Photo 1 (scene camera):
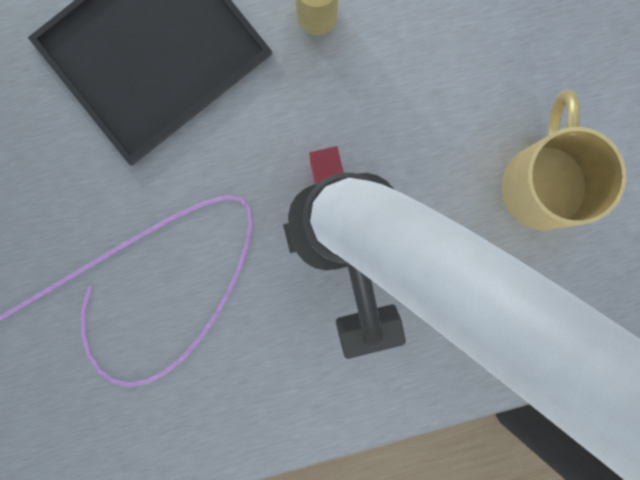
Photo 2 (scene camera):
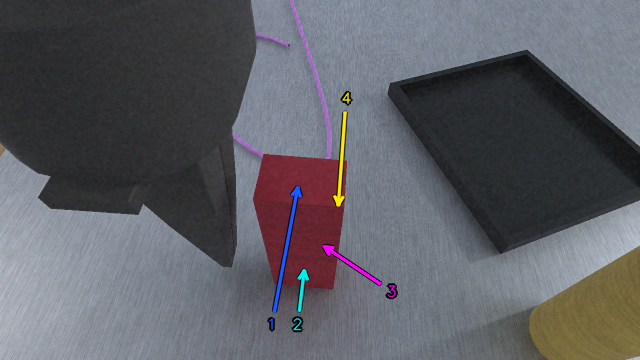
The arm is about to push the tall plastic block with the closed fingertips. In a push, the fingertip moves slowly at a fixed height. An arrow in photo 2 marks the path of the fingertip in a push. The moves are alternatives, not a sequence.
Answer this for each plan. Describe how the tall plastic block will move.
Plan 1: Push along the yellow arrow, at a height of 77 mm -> It starts to tip over.
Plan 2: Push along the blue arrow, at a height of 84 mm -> It starts to tip over.
